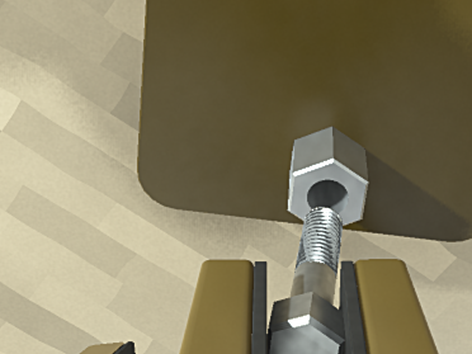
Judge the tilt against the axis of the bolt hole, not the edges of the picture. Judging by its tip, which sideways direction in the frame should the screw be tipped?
Left

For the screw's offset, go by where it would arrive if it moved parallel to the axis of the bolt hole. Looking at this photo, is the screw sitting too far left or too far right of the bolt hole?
It's sitting too far left.

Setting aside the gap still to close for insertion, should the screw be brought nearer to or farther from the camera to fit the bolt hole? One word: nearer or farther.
farther

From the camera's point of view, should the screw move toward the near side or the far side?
Toward the far side.
